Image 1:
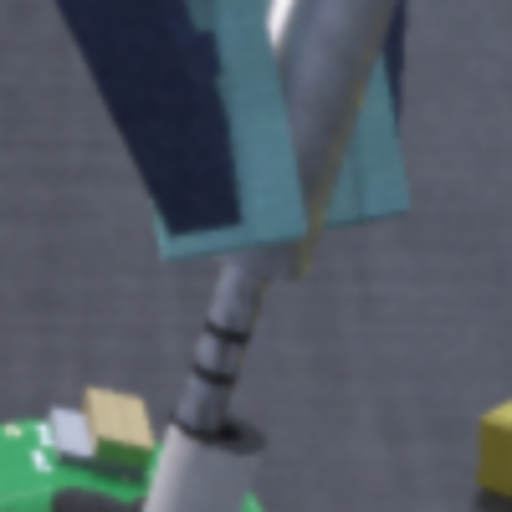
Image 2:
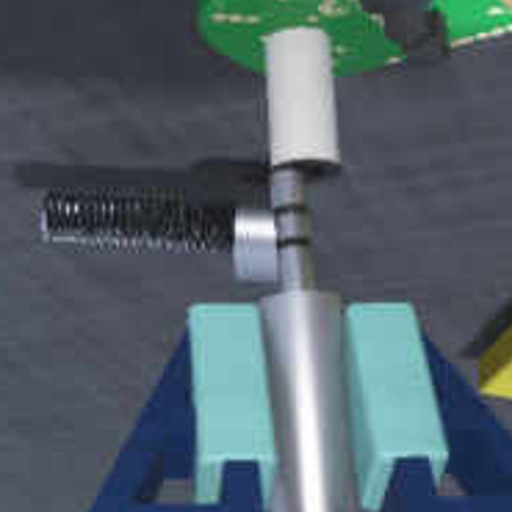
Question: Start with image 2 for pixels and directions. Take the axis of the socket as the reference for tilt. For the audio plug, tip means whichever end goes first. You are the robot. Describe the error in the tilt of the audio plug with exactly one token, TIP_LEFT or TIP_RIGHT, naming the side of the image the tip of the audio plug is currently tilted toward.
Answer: TIP_LEFT

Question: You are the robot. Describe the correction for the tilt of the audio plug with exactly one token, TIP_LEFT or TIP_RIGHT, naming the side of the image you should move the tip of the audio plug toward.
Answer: TIP_RIGHT

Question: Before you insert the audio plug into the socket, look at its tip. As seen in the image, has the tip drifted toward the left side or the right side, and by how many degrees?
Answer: The left side, 2 degrees

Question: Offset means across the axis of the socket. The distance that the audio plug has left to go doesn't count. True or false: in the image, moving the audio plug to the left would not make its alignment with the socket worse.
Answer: False

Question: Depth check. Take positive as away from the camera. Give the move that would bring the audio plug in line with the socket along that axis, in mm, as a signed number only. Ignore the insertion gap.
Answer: +1.1
